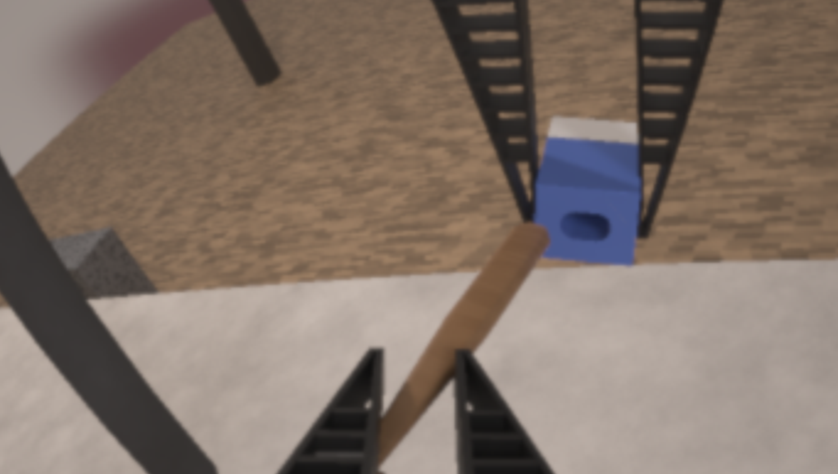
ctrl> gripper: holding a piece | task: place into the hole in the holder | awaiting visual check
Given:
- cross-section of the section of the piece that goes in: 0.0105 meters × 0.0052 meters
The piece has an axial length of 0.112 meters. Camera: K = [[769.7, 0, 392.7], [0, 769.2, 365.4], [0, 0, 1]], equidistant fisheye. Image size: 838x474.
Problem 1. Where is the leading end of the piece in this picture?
[536, 229]
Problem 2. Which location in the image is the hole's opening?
[585, 226]
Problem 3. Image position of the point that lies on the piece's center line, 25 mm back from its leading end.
[498, 282]
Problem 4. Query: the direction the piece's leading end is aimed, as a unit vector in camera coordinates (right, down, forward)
[0.49, -0.63, 0.61]
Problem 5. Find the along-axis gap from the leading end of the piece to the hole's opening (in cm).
0.39
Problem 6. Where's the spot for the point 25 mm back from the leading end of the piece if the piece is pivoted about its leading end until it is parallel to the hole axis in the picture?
[525, 278]
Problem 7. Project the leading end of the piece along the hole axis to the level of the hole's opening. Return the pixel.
[538, 222]
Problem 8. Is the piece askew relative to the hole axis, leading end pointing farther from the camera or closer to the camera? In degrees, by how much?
7° closer
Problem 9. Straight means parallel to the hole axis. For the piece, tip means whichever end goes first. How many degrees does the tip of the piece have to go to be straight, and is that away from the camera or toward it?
7°, away from the camera
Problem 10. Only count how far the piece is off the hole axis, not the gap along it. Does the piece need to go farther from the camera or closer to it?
Closer to the camera, by 1.2 mm.
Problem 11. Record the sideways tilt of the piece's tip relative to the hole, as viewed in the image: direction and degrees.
Right, 14°
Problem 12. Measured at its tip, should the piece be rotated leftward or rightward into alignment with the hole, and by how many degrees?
Leftward, 14°
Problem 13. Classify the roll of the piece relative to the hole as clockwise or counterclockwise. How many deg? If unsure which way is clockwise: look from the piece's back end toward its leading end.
3° clockwise
